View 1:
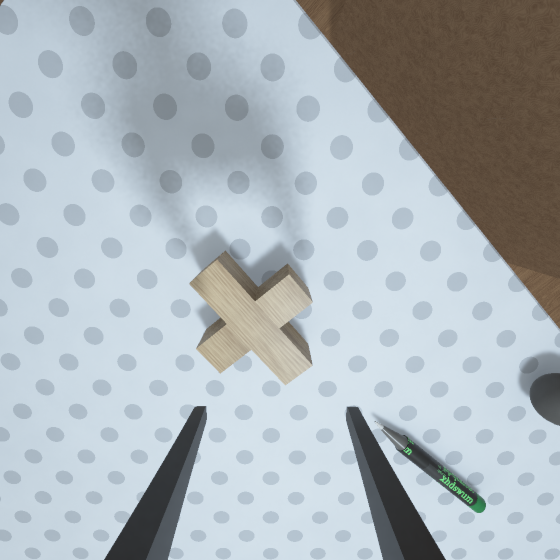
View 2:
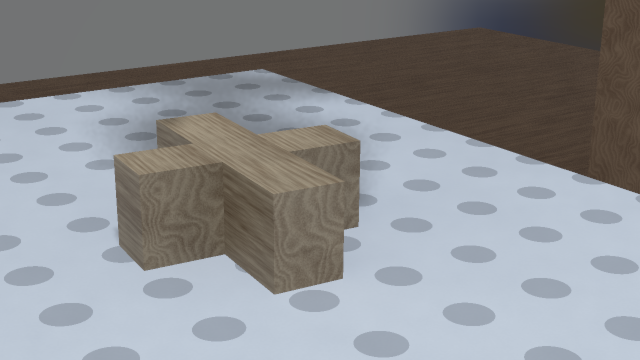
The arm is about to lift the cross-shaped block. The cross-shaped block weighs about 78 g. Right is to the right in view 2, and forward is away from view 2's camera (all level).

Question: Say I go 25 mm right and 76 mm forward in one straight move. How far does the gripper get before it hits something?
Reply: All the way
